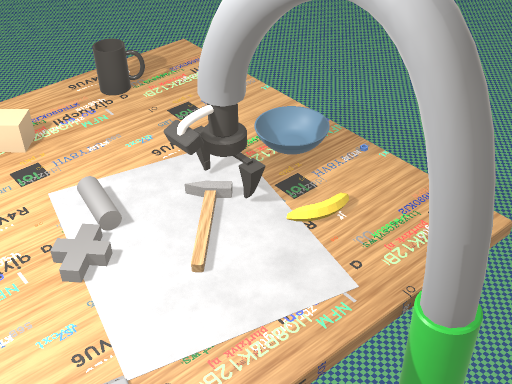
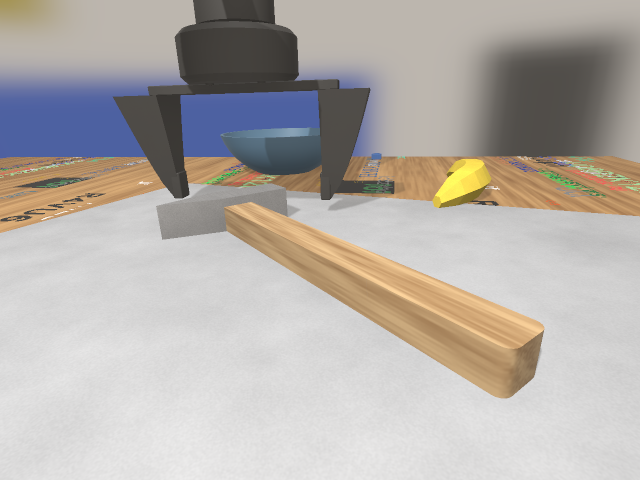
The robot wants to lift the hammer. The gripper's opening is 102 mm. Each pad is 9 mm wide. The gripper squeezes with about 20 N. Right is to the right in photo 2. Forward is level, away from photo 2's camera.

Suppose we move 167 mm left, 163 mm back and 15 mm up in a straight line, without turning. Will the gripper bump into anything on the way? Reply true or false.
true
